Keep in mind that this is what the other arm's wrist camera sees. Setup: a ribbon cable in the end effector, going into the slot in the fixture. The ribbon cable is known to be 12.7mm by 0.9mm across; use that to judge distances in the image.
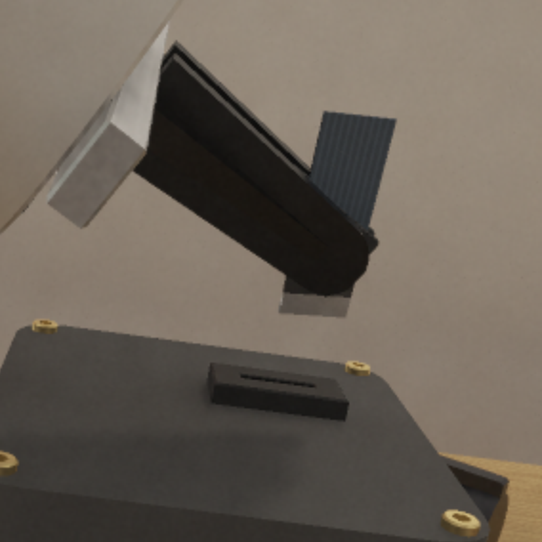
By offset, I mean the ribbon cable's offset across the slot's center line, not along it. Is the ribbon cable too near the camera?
Yes
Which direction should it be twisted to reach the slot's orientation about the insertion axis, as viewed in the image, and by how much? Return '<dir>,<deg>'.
clockwise,11
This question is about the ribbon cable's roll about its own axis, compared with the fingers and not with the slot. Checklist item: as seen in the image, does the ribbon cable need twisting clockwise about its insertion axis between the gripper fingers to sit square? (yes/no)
Yes
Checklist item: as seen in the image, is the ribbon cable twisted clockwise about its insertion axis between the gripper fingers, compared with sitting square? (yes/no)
No
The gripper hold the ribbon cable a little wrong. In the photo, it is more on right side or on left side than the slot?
Right side
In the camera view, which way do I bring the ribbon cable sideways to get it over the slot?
To the left
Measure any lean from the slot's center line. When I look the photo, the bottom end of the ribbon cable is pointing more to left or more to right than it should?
left
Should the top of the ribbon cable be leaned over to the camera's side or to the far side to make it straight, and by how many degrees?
To the far side, 10 degrees.
